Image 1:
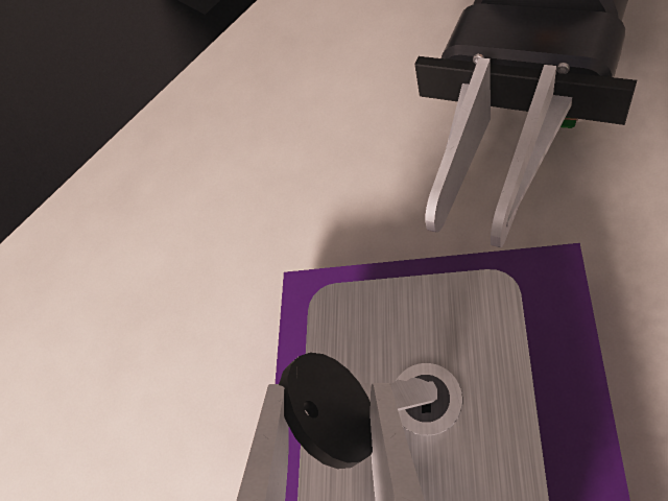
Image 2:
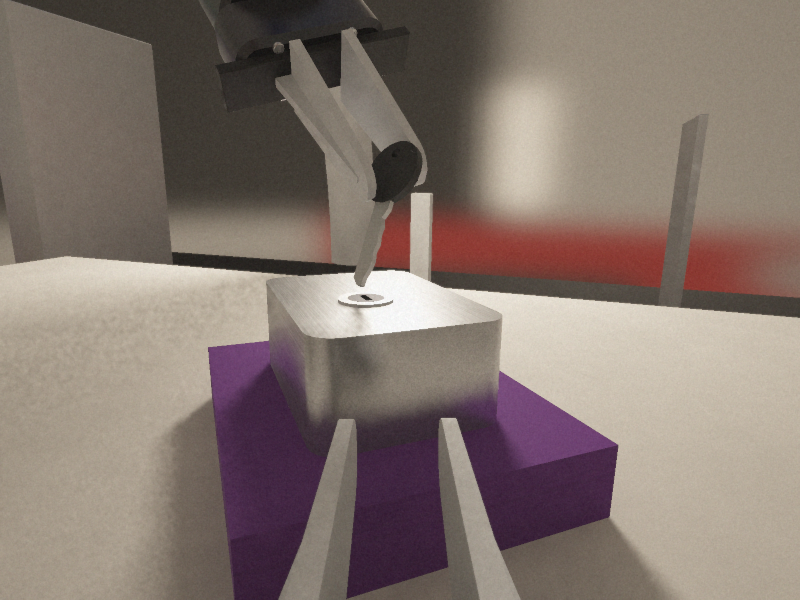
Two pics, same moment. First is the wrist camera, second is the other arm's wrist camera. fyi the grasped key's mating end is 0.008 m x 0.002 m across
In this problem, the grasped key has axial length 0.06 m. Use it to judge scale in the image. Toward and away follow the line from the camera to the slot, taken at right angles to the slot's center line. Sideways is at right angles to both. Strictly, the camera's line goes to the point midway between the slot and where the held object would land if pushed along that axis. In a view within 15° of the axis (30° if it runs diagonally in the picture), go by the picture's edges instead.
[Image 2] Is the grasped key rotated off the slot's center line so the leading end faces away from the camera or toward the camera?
Toward
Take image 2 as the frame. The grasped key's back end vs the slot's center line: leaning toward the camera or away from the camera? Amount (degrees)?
Away, 25.1°
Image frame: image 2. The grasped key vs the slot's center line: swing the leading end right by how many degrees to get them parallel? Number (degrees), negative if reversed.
16.0
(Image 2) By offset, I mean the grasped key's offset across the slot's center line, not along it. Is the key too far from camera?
No
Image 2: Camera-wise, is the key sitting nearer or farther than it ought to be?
nearer
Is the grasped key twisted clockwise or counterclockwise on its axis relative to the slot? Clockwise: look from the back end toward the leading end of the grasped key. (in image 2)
Counterclockwise
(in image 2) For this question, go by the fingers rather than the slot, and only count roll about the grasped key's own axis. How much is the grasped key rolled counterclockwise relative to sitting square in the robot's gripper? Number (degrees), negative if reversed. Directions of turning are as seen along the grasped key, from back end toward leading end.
31.9
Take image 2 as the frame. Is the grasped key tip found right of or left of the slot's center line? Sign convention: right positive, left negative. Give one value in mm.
-2.0
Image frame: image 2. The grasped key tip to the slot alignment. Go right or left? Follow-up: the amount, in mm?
Right, 2.0 mm
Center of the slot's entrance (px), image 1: (425, 397)
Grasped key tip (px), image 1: (432, 386)
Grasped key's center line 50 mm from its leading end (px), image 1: (320, 409)
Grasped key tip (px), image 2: (360, 285)
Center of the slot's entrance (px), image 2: (365, 297)
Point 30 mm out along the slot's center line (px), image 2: (365, 217)
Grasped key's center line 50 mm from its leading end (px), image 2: (395, 165)
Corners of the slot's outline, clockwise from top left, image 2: (358, 295), (365, 295), (373, 300), (366, 300)
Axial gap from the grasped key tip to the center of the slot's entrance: 5.1 mm
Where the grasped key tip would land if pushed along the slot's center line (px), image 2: (360, 299)
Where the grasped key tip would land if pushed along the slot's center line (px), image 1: (434, 391)
